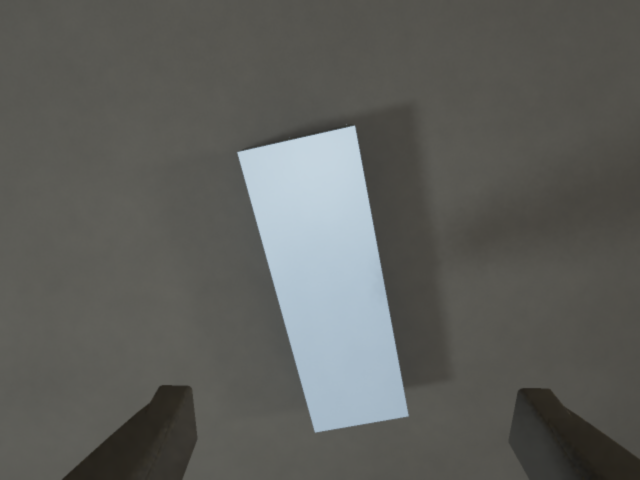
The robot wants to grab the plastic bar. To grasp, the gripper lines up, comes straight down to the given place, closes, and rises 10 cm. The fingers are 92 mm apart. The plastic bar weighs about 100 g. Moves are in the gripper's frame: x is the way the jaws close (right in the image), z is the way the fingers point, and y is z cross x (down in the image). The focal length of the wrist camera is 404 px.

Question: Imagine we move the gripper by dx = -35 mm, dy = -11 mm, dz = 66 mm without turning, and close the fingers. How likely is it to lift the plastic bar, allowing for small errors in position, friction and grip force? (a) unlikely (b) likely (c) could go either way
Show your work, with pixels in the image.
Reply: Open fingertips: [157, 283] and [367, 285]
Their height above the table: 9 mm
Way in: a finger hits the plastic bar at [382, 273].
Answer: a

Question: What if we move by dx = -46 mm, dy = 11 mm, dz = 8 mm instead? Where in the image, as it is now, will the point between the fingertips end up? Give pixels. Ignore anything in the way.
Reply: [205, 424]

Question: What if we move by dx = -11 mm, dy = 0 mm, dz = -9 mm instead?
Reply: [315, 439]
